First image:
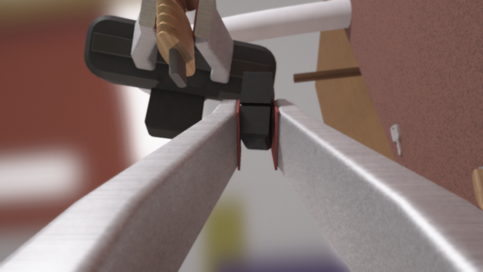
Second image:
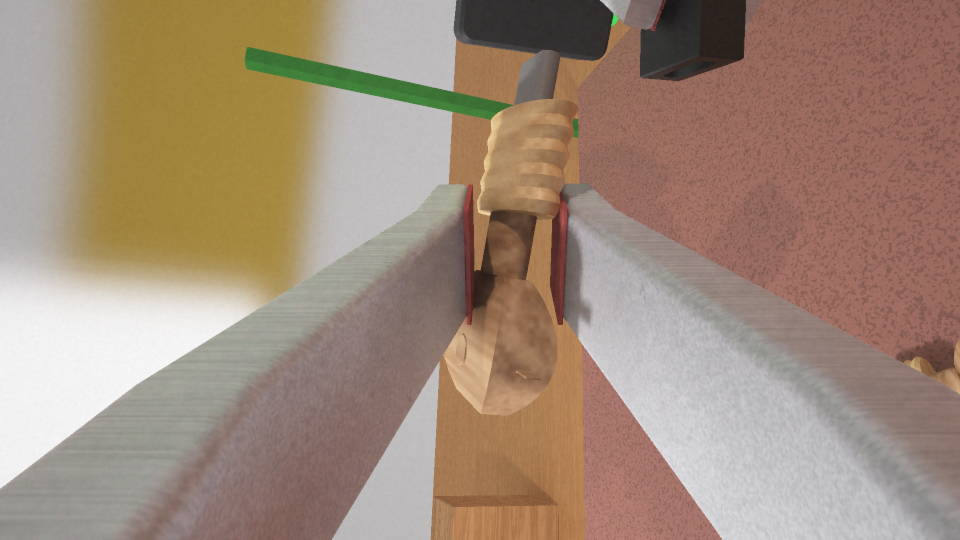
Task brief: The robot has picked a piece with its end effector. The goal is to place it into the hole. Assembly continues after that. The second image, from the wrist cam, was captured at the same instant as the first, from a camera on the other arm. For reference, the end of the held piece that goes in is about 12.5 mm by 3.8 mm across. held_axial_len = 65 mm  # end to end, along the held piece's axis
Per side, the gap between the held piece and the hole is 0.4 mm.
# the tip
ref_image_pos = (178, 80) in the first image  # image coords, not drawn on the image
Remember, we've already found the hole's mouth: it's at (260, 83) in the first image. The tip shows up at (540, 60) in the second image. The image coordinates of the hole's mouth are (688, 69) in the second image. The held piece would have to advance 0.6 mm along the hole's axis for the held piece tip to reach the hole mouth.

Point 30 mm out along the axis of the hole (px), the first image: (265, 17)
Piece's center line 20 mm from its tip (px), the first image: (176, 38)
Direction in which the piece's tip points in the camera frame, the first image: [0.10, 0.95, -0.31]
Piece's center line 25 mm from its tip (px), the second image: (517, 192)
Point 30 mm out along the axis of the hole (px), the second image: (683, 216)
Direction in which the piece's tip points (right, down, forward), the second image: [0.17, -0.98, -0.03]
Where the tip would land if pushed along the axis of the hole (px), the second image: (540, 57)
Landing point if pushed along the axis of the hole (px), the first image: (178, 81)
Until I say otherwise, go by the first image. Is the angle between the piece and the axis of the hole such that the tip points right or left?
Right
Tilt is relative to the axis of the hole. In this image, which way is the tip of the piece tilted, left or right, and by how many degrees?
Right, 10 degrees
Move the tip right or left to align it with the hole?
Right
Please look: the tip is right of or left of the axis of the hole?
Left
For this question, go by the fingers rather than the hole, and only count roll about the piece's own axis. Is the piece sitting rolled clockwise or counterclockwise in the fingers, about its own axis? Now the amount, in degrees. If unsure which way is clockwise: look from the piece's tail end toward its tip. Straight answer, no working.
20° clockwise
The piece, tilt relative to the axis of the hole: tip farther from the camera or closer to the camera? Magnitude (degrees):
4° closer
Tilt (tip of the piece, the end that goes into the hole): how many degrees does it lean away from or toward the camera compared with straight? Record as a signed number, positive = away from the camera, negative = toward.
-4°
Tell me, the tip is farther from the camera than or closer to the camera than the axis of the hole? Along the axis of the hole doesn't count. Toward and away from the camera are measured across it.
Farther
